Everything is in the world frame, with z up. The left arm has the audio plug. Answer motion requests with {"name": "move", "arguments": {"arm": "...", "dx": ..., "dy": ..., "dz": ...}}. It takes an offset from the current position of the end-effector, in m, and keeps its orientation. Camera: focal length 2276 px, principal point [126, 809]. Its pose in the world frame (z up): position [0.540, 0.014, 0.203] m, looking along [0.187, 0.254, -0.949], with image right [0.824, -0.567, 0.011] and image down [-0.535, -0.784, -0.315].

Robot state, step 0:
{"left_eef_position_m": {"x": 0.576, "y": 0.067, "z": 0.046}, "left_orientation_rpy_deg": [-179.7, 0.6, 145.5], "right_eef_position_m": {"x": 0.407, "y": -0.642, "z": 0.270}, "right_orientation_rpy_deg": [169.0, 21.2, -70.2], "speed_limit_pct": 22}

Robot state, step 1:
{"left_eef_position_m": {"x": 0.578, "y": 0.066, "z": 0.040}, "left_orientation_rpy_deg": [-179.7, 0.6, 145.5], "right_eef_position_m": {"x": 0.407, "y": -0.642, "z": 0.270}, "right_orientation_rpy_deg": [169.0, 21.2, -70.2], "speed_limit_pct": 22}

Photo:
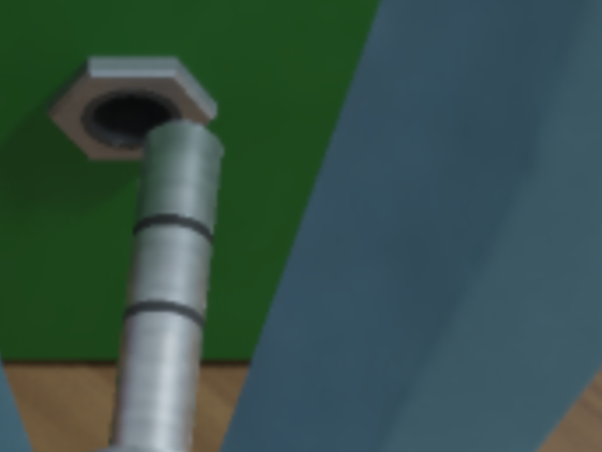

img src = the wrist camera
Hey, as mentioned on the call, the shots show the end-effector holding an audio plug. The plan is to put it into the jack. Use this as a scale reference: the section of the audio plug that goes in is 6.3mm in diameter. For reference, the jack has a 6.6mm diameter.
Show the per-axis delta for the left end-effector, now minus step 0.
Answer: {"x": 0.002, "y": -0.001, "z": -0.006}
